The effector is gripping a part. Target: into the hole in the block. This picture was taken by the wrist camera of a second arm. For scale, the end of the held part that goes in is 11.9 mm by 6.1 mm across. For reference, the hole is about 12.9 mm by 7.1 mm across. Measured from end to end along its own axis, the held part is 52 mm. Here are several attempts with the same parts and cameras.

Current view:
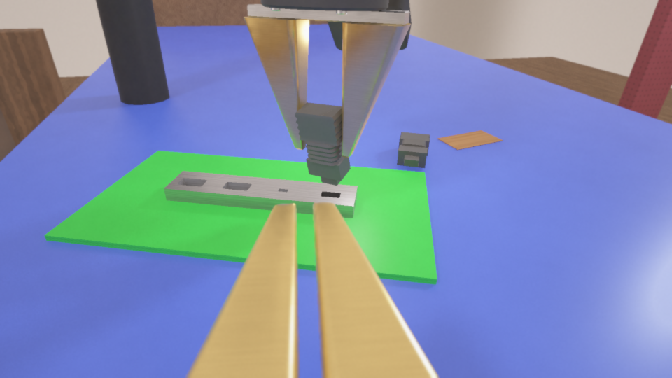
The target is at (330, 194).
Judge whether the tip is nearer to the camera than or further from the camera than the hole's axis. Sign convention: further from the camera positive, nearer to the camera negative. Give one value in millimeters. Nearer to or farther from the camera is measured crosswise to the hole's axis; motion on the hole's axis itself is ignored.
+0.3

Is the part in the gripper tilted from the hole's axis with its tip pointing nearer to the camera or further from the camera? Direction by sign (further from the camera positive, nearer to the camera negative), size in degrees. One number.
+9

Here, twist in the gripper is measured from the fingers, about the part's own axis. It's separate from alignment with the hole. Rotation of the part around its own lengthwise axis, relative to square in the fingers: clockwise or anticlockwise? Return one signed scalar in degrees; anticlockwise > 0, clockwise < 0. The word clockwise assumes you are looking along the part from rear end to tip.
-6

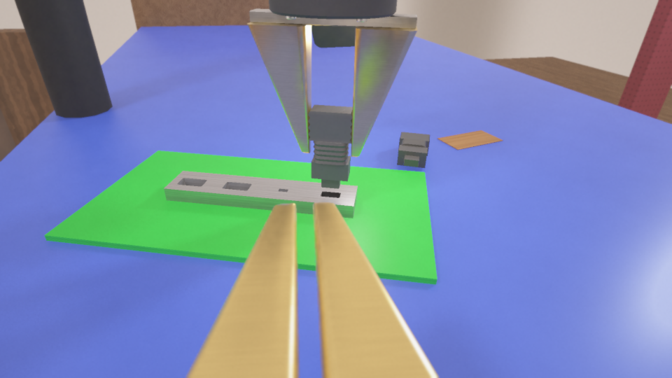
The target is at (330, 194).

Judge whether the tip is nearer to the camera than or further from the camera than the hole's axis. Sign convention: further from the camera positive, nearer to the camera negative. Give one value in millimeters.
0.0

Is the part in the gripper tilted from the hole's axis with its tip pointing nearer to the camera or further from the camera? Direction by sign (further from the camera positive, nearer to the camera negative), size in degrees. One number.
0

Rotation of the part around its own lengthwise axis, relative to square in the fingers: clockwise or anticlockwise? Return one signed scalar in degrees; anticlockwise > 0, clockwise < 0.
0

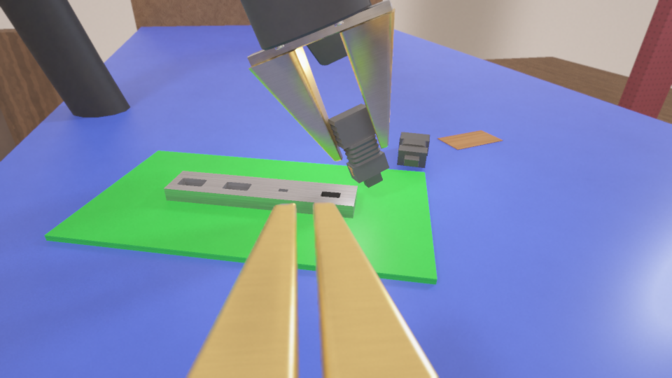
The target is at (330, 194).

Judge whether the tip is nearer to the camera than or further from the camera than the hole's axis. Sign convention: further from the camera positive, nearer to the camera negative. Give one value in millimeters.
+10.9

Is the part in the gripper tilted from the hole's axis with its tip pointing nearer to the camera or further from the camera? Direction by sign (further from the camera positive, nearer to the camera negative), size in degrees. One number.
-2

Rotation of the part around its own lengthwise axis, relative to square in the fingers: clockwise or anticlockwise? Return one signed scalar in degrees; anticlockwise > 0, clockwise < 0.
+29

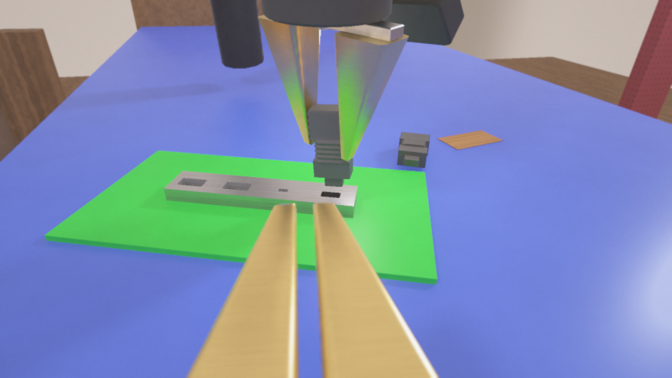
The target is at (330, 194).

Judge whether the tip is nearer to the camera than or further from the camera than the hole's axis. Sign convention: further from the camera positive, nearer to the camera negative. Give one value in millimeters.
+1.5

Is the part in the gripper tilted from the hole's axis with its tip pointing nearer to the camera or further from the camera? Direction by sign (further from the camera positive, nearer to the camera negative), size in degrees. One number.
-1

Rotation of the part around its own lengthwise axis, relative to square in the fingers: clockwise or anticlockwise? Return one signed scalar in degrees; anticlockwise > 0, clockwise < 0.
+30

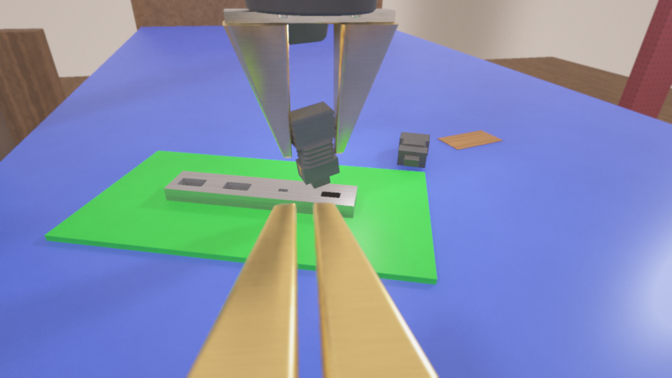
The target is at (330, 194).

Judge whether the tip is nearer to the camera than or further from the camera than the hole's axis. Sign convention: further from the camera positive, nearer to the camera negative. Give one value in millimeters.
-1.1

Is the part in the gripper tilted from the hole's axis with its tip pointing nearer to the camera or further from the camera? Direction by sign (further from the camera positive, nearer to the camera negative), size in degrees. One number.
+8

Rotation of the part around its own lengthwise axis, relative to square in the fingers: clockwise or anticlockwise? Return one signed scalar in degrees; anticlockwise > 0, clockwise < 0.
+12
